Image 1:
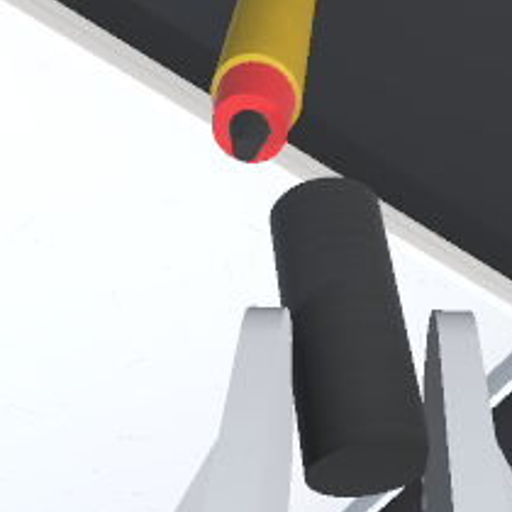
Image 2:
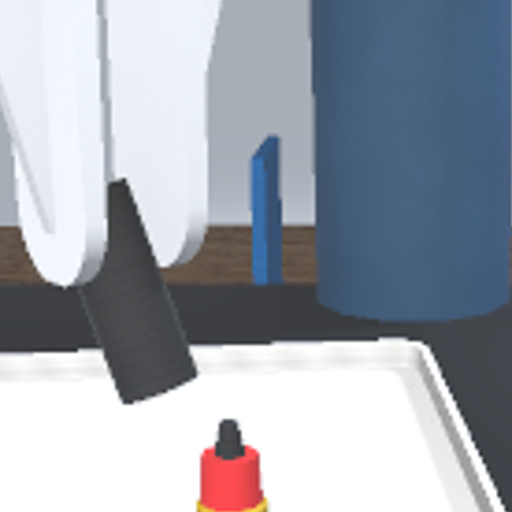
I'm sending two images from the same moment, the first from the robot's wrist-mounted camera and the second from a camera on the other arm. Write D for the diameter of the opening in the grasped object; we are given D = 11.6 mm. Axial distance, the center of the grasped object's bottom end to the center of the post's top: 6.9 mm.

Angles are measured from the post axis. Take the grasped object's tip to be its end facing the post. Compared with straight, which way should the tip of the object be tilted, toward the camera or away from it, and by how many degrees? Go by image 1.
Away from the camera, 16°
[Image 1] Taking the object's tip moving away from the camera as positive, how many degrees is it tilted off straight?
-16°
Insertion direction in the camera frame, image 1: [0.01, -0.68, 0.73]
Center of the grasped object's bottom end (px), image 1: [324, 214]
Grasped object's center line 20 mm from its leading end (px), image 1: [349, 353]
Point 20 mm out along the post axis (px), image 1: [224, 241]
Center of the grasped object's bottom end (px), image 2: [160, 389]
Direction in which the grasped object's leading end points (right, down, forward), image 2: [0.33, 0.93, 0.18]
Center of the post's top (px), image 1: [244, 150]
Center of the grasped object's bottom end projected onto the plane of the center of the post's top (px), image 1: [326, 185]
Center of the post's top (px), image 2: [228, 422]
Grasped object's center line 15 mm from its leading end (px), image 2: [128, 303]
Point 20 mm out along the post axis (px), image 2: [224, 306]
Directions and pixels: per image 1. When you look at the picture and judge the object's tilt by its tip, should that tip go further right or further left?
The tip should go further right.
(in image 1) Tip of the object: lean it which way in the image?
Right
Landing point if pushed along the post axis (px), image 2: [162, 428]
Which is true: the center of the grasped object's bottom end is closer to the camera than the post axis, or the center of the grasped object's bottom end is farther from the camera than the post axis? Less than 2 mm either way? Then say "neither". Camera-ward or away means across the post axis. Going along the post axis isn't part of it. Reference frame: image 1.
Farther
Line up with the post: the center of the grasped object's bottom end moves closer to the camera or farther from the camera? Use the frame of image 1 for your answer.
Closer
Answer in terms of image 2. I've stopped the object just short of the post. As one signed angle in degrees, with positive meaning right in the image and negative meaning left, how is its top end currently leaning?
-18°
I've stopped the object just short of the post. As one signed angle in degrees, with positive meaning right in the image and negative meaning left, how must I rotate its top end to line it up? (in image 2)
18°
